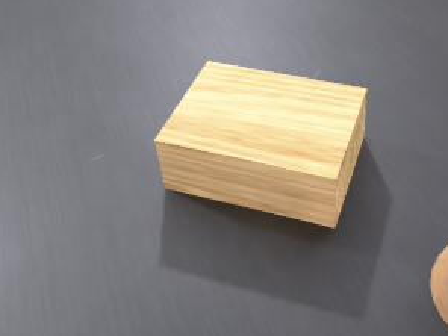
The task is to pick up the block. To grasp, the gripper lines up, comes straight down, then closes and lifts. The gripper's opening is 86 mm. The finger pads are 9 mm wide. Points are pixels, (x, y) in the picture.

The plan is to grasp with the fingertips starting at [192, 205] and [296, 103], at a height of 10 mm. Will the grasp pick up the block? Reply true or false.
true
